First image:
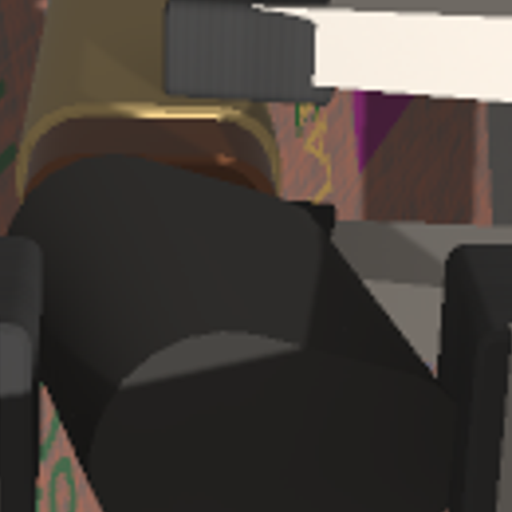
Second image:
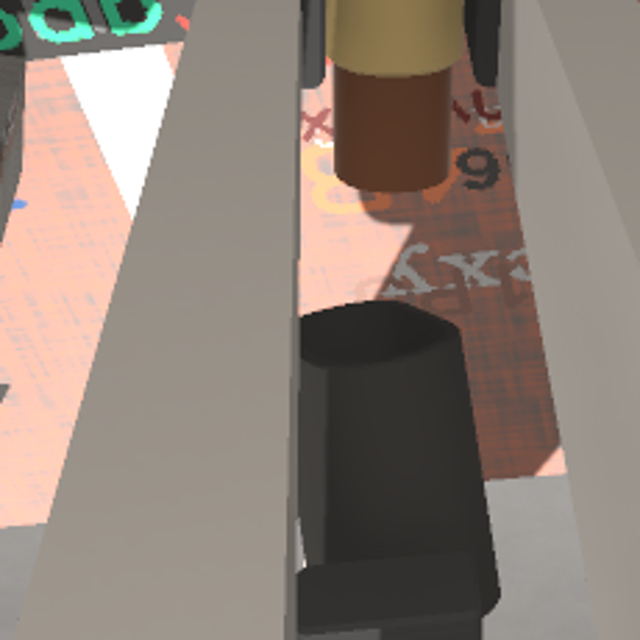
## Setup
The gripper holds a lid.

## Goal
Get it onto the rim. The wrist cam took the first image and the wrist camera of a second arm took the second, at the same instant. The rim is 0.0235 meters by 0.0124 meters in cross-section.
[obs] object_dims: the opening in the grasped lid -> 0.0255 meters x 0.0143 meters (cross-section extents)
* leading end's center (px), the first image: (169, 268)
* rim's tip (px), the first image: (150, 220)
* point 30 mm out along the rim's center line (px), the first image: (152, 338)
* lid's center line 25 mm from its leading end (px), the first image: (266, 430)
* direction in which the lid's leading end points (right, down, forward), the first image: [-0.32, -0.46, 0.83]
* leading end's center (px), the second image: (362, 330)
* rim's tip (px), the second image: (389, 147)
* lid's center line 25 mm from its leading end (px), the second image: (396, 550)
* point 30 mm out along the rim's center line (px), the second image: (386, 388)
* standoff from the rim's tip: 0.0217 m
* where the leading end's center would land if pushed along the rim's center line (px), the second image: (364, 152)
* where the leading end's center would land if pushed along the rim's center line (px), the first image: (165, 190)

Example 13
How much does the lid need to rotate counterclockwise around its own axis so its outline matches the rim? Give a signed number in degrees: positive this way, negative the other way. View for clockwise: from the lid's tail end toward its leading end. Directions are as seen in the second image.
+21

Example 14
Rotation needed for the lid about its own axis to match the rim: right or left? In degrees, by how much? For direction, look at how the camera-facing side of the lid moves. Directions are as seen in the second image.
left, 21°

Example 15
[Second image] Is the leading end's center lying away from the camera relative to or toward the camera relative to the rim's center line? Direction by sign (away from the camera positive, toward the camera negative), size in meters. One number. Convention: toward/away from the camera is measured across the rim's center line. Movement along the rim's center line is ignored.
-0.0015

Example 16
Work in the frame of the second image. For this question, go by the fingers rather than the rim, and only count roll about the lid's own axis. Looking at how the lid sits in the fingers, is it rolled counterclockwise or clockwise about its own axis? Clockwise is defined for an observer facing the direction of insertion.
clockwise

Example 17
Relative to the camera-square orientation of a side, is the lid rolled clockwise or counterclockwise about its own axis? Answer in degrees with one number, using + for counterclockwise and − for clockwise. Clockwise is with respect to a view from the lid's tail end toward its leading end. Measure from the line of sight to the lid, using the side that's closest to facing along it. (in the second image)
-19

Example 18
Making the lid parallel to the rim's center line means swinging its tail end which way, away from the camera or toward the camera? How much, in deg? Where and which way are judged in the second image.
away, 15°

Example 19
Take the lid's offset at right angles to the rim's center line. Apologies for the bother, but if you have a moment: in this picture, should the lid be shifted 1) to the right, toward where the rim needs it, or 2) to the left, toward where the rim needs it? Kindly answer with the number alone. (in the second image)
1

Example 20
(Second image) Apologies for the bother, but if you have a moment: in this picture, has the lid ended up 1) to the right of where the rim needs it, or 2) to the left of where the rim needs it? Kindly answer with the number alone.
2

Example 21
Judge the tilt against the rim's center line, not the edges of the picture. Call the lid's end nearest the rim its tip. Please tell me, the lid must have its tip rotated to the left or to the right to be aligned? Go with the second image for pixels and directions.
To the right.

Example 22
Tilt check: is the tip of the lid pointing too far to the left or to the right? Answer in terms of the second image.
left
